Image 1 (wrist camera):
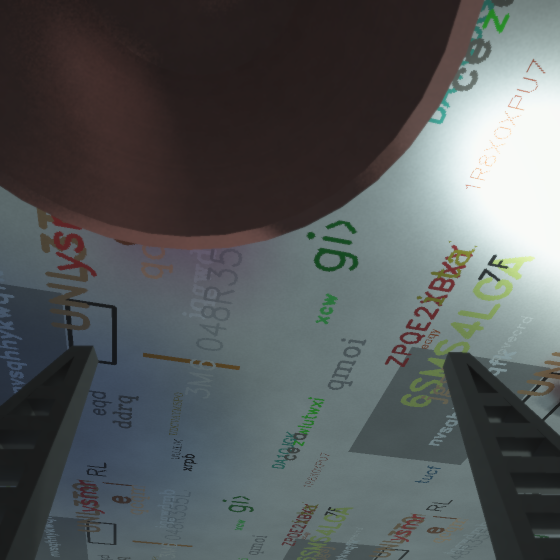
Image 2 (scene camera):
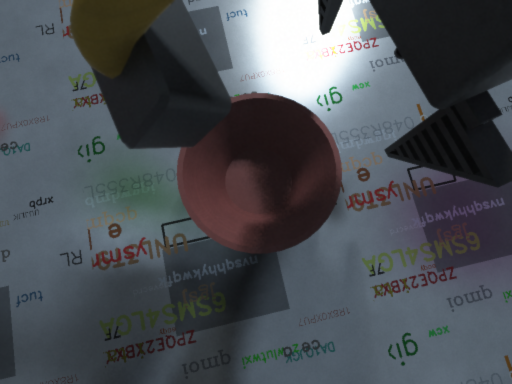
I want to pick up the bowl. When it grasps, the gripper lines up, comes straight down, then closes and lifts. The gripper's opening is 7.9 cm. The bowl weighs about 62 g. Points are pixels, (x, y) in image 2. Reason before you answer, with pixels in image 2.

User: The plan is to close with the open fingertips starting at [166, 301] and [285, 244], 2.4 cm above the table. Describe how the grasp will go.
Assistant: Way in: a finger hits the bowl at [293, 239].
Answer: A finger hits the bowl on the way in.
